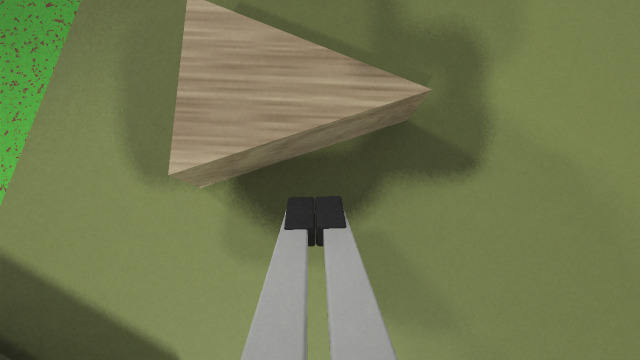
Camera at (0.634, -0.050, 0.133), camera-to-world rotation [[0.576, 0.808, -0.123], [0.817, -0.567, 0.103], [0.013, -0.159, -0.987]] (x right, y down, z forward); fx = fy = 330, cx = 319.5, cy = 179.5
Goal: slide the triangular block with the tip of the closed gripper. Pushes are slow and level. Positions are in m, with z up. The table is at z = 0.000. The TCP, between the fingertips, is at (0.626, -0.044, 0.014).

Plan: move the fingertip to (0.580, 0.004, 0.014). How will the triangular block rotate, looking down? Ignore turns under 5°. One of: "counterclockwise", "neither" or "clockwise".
counterclockwise

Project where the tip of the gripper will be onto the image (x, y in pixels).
(350, 39)

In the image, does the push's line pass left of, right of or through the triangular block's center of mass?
Right of it
